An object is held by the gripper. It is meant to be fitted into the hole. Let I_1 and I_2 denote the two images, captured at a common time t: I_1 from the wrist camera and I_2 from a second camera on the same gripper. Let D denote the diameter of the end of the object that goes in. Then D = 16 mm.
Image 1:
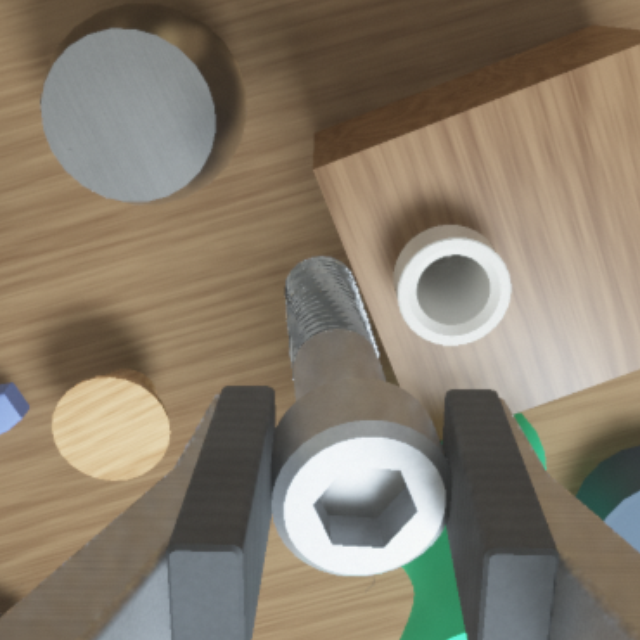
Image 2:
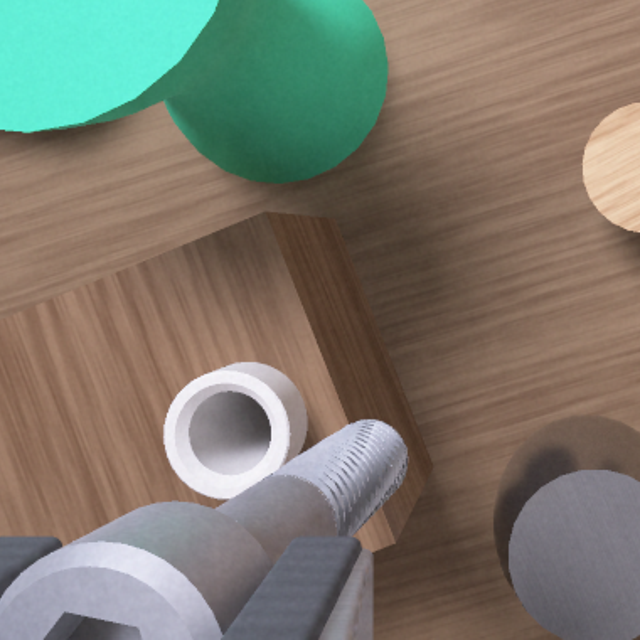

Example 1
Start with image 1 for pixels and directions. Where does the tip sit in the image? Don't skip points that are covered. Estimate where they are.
[319, 288]
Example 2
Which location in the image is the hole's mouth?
[454, 293]
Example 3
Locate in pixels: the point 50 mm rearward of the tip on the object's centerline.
[341, 394]
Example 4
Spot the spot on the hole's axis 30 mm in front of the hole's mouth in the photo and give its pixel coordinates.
[477, 343]
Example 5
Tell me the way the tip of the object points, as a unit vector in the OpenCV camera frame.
[-0.13, -0.36, 0.92]
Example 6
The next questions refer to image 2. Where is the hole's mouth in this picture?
[225, 435]
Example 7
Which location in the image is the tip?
[370, 458]
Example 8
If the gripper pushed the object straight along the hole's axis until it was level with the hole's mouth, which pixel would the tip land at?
[376, 450]
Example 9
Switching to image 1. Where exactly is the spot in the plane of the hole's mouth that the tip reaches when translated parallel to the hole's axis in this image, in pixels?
[319, 280]
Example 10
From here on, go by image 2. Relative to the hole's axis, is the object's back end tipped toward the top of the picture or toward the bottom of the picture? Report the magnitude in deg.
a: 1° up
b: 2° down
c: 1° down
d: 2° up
d
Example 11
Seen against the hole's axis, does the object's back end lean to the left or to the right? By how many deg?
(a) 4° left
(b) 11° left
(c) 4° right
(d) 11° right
a
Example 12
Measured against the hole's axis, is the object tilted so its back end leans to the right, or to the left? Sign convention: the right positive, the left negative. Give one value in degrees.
-4
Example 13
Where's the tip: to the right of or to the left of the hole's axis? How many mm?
right, 31.2 mm
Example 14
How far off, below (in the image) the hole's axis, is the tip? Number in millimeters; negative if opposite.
2.8
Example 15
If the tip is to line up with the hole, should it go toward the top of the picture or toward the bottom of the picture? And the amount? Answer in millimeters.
up, 2.8 mm
